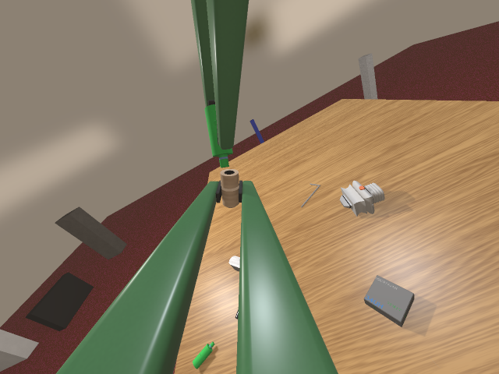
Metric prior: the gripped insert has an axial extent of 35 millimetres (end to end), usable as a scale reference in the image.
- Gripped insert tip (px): (224, 167)
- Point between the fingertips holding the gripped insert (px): (219, 136)
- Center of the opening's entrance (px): (229, 172)
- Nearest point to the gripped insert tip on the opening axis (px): (229, 167)
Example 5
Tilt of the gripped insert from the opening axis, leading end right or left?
Right
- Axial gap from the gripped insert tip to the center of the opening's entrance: 3.2 mm
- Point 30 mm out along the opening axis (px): (226, 120)
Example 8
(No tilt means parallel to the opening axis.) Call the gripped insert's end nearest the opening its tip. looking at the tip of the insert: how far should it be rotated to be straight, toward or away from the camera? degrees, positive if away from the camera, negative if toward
+24°
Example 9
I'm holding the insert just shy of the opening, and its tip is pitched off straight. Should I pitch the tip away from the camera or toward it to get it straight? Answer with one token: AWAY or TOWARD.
AWAY
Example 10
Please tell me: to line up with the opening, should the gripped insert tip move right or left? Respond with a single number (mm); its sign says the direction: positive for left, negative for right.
-2.5
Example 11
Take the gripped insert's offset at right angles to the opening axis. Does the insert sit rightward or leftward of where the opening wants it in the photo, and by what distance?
Leftward, 2.5 mm
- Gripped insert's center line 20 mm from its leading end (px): (219, 134)
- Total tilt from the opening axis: 24°
